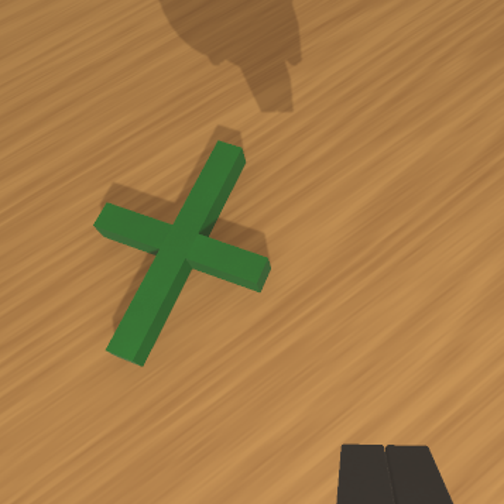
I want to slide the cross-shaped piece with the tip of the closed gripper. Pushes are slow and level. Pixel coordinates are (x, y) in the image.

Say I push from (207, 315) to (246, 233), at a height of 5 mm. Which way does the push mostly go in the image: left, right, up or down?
up

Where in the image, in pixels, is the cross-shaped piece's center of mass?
(182, 247)

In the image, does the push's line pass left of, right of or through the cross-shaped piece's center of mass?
Right of it

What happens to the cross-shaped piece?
It slides, and turns counterclockwise by about 30° (seen from above).
